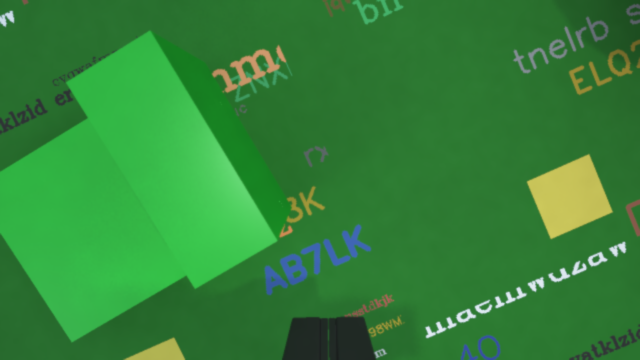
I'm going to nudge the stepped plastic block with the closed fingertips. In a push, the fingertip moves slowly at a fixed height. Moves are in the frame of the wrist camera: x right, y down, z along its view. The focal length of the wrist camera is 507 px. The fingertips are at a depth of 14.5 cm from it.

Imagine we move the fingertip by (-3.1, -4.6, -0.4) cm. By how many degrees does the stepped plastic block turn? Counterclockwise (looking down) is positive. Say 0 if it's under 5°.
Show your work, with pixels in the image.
The push goes from (328, 331) to (216, 170).
In the image, it goes mostly up.
The center of mass is at (157, 185). Projected to the push's height, it's at (143, 189).
The push's line passes right of the center of mass.
Pushing up, right of the center of mass, turns it counterclockwise.
Answer: 23
